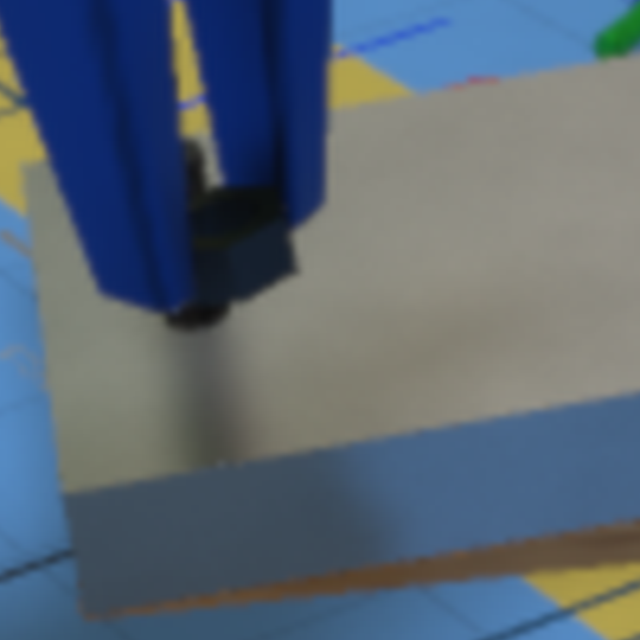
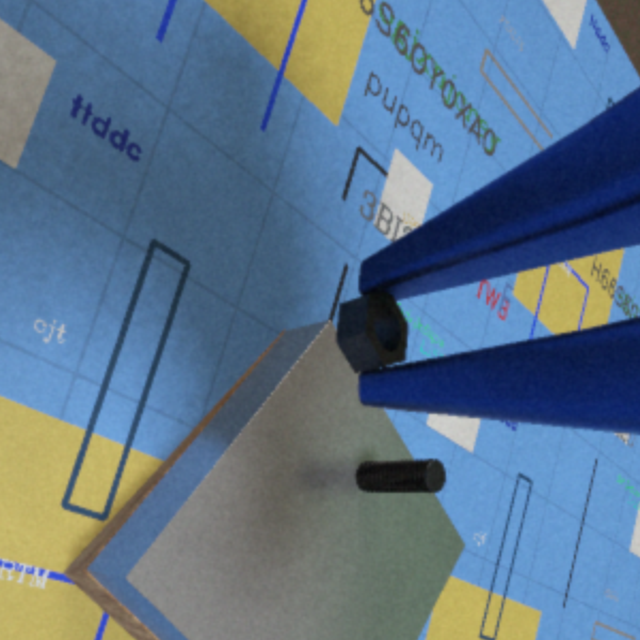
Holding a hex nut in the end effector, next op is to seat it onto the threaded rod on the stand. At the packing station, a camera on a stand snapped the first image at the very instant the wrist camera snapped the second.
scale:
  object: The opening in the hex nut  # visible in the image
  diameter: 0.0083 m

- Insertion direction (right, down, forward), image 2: [-0.68, -0.01, 0.74]
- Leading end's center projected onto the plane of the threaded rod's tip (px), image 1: (244,315)
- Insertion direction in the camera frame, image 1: [0.17, 0.87, 0.47]
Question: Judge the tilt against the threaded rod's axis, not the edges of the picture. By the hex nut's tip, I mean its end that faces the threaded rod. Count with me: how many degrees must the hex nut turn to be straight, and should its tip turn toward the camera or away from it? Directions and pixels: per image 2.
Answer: 5 degrees, away from the camera.
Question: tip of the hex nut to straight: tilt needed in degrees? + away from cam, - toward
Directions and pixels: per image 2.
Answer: +5°
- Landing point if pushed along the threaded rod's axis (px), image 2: (337,341)
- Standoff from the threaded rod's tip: 5.1 mm
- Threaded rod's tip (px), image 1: (168,151)
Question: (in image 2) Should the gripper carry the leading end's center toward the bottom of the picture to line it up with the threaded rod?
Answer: Yes
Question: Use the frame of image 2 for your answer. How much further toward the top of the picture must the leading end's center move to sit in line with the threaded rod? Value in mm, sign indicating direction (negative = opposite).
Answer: -29.7
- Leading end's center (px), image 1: (237,273)
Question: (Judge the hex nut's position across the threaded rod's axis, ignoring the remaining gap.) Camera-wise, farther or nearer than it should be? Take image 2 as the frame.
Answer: Nearer
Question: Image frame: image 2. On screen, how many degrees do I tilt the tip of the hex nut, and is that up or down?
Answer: 4°, up
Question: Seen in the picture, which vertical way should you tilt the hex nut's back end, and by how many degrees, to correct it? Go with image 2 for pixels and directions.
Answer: Down, 4°
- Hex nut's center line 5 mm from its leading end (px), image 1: (225,232)
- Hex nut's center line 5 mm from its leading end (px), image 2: (379,330)
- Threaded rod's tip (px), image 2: (436,475)
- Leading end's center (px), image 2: (357,337)
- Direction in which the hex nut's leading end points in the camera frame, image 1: [0.27, 0.84, 0.46]
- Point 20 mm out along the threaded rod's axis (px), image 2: (519,475)
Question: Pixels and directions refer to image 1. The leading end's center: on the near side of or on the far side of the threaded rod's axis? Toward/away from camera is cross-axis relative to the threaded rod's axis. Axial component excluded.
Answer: Near side
